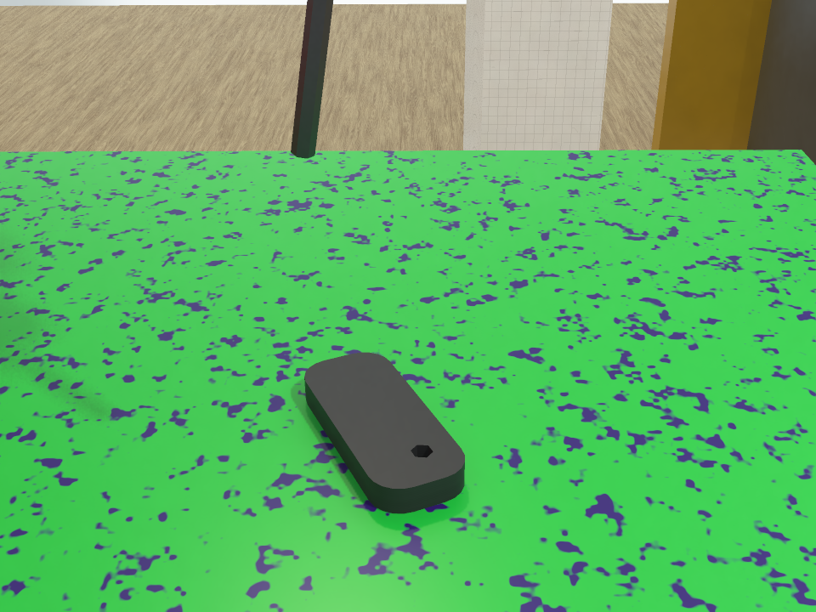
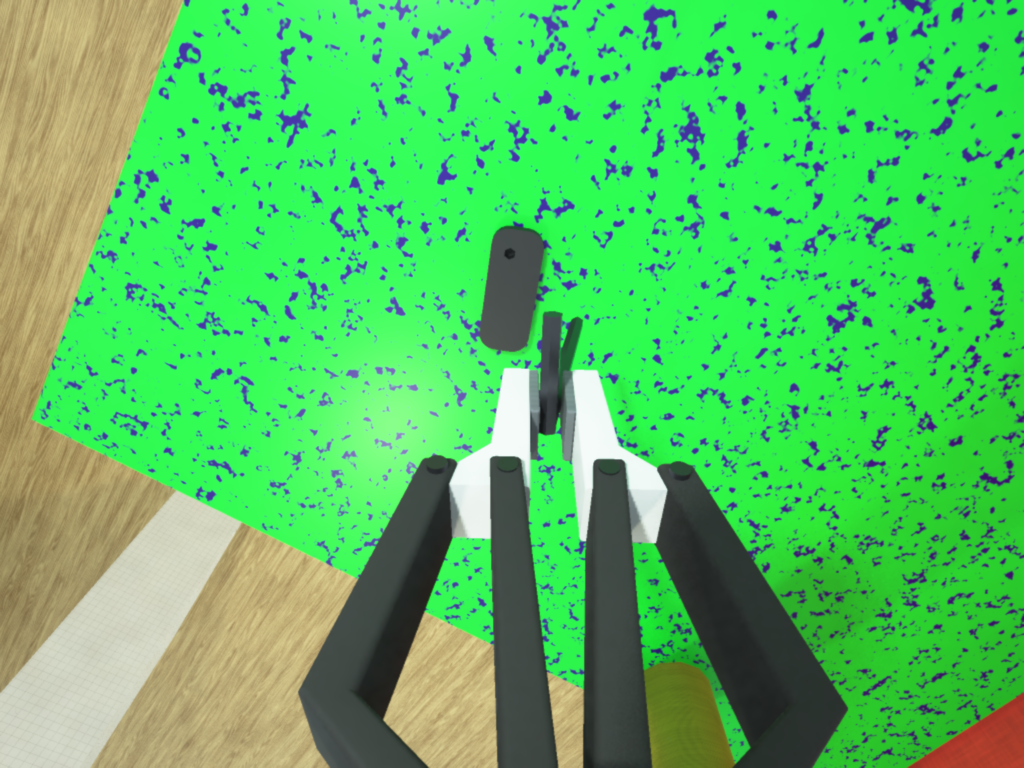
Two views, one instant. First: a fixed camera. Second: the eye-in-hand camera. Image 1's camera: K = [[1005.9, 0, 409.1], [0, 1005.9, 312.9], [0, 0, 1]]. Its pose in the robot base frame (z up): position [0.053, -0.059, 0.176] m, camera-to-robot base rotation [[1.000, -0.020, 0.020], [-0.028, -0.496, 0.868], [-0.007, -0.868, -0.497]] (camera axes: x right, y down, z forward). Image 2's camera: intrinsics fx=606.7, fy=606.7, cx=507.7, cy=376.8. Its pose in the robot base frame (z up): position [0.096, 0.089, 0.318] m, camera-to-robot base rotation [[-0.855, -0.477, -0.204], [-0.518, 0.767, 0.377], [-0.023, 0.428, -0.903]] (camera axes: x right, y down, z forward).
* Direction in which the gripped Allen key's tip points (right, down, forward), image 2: [0.19, -0.39, 0.90]
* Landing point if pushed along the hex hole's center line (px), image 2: [563, 262]
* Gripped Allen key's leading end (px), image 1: [302, 155]
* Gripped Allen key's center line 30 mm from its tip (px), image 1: [318, 14]
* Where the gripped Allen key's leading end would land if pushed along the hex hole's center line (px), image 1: [323, 478]
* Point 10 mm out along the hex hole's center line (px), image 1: [421, 421]
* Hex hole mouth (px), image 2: [509, 253]
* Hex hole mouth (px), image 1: [421, 451]
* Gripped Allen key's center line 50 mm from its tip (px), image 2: [562, 372]
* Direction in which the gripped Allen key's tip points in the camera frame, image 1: [-0.16, 0.89, 0.43]
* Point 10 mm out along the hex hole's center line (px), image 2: [509, 258]

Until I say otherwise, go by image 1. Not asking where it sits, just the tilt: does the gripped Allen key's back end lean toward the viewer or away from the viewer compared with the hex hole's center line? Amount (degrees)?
Away, 3 degrees

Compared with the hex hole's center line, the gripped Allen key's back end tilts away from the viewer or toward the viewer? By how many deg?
Away, 3 degrees
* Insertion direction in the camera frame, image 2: [0.02, -0.43, 0.90]

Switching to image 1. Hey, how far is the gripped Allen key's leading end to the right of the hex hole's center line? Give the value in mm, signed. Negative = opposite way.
-26.4

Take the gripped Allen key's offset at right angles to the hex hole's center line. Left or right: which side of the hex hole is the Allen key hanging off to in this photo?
left

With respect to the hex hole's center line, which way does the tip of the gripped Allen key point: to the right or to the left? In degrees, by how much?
Left, 10 degrees

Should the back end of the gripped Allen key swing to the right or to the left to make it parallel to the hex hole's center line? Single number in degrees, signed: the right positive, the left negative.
-10

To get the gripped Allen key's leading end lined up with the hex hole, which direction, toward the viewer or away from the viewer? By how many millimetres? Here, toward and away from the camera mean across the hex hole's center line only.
Away, 9.9 mm

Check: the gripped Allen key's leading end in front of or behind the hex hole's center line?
In front
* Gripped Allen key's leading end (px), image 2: [577, 322]
